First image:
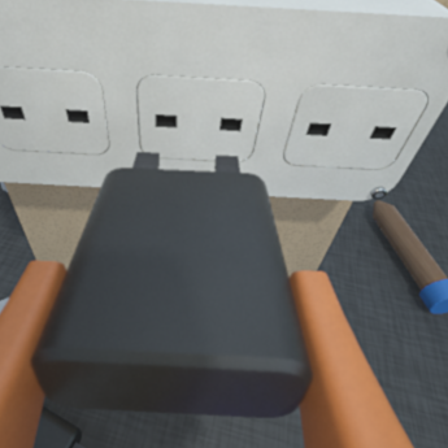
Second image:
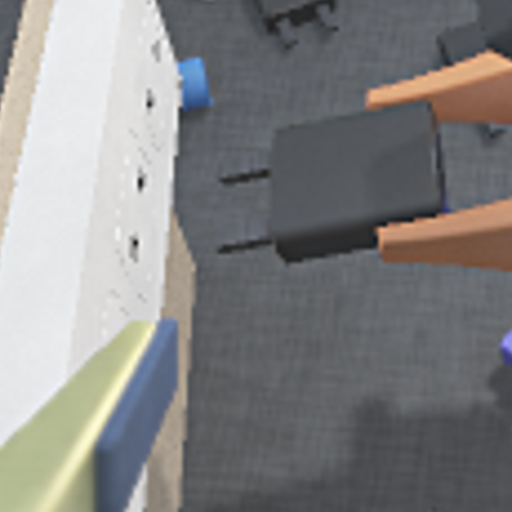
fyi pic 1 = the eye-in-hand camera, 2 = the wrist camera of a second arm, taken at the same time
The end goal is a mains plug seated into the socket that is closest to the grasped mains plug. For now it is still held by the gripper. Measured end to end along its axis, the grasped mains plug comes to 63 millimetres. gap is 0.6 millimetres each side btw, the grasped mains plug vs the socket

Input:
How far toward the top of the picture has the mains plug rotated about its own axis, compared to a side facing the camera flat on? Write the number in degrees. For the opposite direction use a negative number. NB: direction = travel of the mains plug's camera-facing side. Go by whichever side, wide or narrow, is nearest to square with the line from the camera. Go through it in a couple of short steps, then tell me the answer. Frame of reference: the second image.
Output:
Across its leading end, its midline runs from [216, 251] to [221, 164]
Square to the camera, that would run from [226, 258] to [211, 155]
So it's rolled about 35° toward the top of the picture
Answer: +35
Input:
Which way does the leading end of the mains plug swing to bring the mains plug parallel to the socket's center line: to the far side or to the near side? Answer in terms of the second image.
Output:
near side
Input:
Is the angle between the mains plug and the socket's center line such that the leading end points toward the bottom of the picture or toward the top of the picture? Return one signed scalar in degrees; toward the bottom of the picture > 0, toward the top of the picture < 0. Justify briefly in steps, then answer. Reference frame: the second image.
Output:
Leading end at [218, 206]
50 mm back along its center line: [392, 173]
If it were straight, that would be at [396, 185]
The difference has a component of 13.1 px toward the top of the picture
At about 3.7 px/mm, that's 13.1 / 3.7 = 3.5 mm
Its rear end leans asin(3.5 / 50) = 4° that way, so its leading end points toward the bottom of the picture
Answer: +4
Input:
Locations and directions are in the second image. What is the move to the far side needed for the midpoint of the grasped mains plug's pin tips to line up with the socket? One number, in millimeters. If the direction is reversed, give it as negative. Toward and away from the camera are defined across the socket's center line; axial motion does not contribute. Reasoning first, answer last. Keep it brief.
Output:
The second image: leading end at [218, 206], socket at [137, 213]
The first image: leading end at [187, 159], socket at [198, 122]
Let g be the gap along the axis, d the offset away from the second image's camera, and s the offset downward in the second image
s ≈ 0.6 mm
In the second image it looks 22.1 mm out along the axis: 0.97 g + 0.25 d = 22.1
In the first image it looks 10.1 mm out along the axis: 0.55 g + 0.71 d + 0.45 s = 10.1
Solving: g = 24.0 mm, d = -4.8 mm
Answer: +4.8
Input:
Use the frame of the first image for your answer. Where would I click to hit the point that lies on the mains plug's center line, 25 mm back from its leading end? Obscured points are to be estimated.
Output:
[183, 215]
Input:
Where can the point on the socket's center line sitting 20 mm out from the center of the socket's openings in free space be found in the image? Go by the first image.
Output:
[198, 160]
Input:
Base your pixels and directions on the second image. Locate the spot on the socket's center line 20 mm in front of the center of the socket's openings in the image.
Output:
[207, 205]
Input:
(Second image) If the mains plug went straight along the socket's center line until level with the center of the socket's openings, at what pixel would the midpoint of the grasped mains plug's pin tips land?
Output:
[133, 216]
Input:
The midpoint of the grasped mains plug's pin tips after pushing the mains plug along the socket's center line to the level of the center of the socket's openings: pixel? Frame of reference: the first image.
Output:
[189, 113]
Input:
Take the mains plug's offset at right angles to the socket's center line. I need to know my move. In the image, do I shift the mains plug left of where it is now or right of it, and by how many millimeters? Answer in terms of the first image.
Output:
Right of it, 3.1 mm
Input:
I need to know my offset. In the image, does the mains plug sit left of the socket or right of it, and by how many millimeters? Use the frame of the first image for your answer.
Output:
Left of it, 3.1 mm
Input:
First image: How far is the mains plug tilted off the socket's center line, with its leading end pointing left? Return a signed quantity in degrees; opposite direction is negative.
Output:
-1
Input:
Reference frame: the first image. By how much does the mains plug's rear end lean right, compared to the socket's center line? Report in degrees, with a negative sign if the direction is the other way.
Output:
-1
